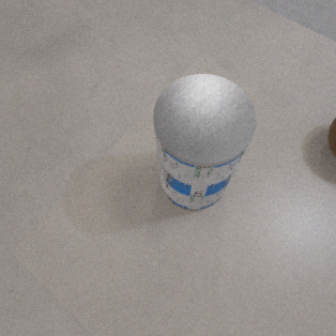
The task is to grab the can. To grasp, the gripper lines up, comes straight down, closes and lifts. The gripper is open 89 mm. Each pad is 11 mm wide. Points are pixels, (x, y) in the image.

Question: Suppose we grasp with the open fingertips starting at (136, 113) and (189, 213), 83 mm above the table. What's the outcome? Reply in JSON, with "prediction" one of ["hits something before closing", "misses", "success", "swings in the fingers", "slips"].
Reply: {"prediction": "slips"}
